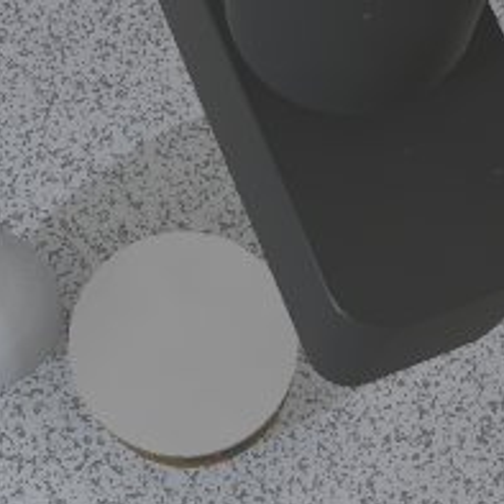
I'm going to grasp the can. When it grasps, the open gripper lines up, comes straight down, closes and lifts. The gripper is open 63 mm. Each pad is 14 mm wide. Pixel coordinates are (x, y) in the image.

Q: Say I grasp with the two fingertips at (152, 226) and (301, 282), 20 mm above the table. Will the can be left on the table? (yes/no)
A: yes
